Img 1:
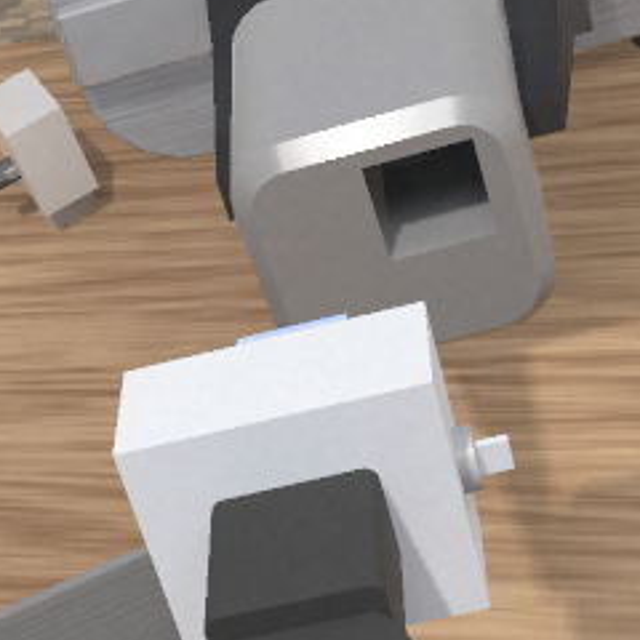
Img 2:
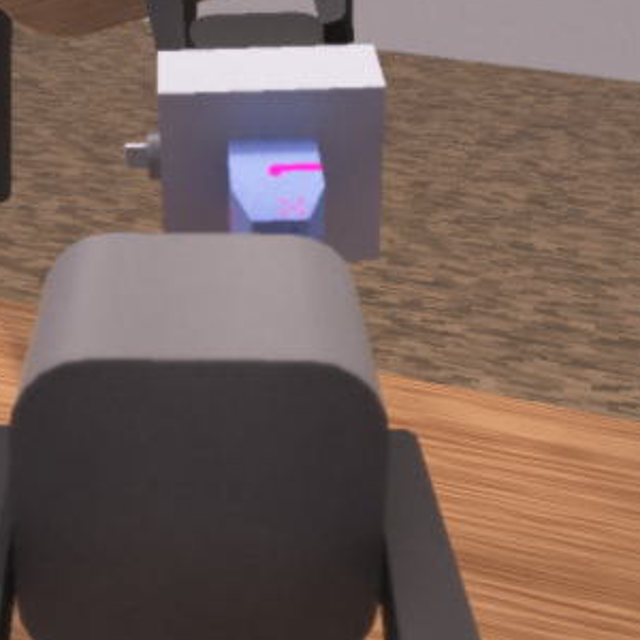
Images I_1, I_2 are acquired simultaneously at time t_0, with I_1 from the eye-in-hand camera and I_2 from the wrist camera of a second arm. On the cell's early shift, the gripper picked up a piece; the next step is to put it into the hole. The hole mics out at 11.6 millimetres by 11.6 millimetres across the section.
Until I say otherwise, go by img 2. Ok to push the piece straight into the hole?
No. Swing the piece's tail end 8° to the far side, pivoting on its tip. Turn it 2° counterclockwise, as seen from its tail end. Shift the piece 13.7 mm left. Then slide it straight in.
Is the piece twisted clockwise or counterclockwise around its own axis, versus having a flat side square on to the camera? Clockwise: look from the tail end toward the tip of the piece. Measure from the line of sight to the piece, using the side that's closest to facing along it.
counterclockwise
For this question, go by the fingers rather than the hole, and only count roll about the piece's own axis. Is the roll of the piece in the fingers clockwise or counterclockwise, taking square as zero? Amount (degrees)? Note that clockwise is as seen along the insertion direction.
15° counterclockwise
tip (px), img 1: x=306, y=353
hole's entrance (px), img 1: x=430, y=201
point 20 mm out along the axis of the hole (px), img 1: x=444, y=315
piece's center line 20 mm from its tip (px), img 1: x=306, y=462
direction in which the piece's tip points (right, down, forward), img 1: [-0.01, -0.62, 0.79]
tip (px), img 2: x=280, y=245
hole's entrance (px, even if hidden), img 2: x=152, y=319
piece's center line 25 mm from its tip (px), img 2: x=268, y=154
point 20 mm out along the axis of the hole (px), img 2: x=157, y=253
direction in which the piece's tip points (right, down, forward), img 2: [0.01, 0.54, -0.84]
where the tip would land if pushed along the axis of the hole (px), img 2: x=288, y=314
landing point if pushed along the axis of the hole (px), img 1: x=301, y=230
